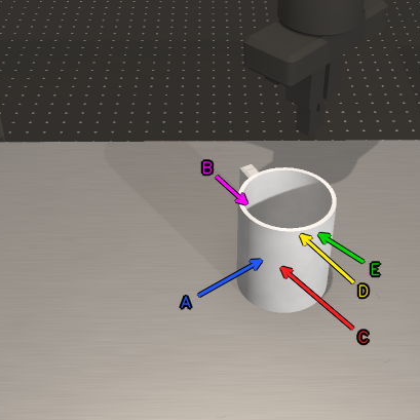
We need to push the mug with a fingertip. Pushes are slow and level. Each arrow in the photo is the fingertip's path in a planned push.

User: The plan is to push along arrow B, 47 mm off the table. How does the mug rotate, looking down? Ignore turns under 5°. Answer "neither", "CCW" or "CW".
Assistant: neither
